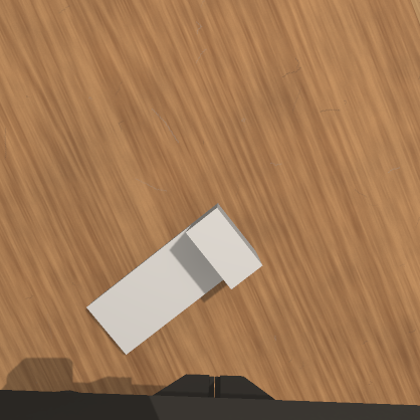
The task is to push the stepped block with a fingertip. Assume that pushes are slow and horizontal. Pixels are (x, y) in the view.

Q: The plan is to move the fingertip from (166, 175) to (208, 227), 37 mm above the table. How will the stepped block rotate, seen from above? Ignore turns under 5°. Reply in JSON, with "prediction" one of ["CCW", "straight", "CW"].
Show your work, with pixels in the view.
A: In the view, it goes mostly down.
The center of mass is at (191, 266). Projected to the push's height, it's at (188, 272).
The push's line passes right of the center of mass.
Pushing down, right of the center of mass, turns it clockwise.
Answer: {"prediction": "CW"}
